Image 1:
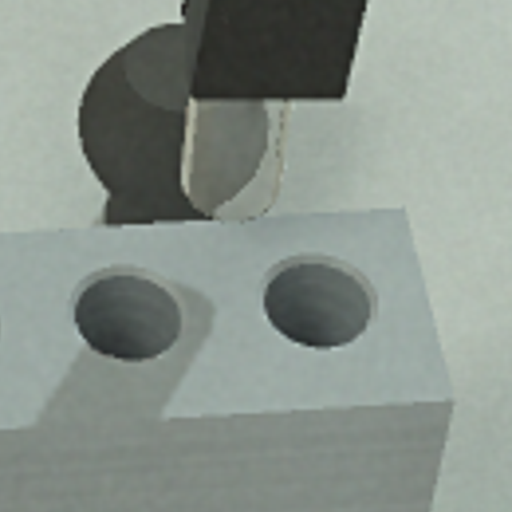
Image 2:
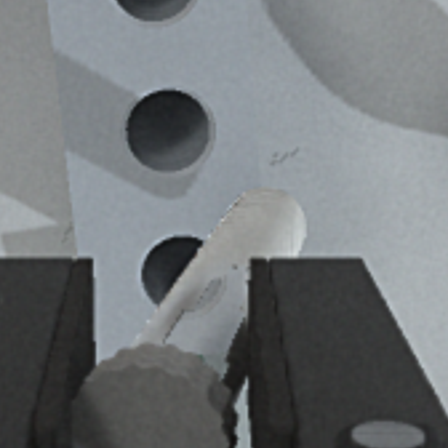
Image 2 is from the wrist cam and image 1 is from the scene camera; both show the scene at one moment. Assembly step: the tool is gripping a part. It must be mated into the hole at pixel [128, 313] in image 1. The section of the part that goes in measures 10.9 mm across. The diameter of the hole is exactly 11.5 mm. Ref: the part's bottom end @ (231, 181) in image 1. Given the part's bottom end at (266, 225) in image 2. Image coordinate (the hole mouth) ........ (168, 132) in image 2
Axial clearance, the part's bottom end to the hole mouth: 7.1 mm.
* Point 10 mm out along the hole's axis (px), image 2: (173, 148)
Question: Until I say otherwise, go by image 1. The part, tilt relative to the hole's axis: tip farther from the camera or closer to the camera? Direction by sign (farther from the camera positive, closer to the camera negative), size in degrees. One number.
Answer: 14
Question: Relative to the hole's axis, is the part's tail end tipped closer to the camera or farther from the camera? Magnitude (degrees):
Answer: 14° closer
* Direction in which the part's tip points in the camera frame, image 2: [0.15, -0.24, 0.96]
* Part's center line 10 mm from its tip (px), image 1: (236, 140)
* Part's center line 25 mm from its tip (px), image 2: (243, 266)
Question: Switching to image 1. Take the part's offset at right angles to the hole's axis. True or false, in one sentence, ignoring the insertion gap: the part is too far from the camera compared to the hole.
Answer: True, it is too far from the camera.
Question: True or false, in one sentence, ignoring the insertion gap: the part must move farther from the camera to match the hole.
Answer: False, it must not move farther from the camera.
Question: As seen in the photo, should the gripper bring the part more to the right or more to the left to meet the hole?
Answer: It should bring it more to the left.
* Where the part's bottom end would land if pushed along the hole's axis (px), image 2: (259, 212)
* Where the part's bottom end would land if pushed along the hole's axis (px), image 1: (224, 222)
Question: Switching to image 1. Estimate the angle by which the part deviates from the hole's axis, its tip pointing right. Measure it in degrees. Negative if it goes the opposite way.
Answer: 1
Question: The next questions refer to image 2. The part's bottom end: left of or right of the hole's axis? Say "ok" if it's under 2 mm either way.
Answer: Right
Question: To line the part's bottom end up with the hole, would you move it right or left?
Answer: Left
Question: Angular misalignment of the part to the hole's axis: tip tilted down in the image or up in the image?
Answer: Down
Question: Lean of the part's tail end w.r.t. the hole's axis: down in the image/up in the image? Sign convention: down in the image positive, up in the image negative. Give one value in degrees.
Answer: -4
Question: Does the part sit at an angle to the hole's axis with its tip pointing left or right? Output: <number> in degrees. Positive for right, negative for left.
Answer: 13
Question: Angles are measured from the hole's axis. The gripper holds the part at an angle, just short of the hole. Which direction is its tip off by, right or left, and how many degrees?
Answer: Right, 13 degrees
